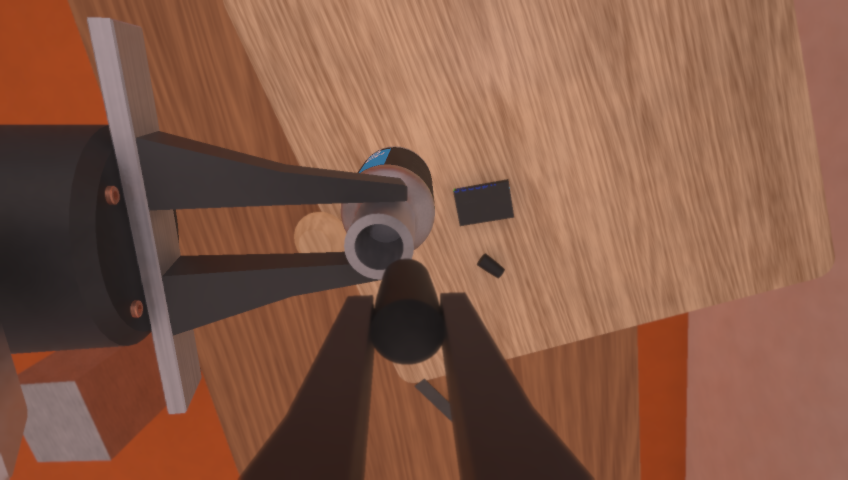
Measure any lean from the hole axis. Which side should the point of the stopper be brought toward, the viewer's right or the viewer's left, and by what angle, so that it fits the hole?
The viewer's right, 2.5°
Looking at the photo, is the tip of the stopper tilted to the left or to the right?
To the left.
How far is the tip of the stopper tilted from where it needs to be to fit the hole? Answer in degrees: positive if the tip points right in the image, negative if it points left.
-2.5°
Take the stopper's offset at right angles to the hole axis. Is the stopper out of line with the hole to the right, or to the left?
right
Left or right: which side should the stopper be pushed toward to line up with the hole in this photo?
left
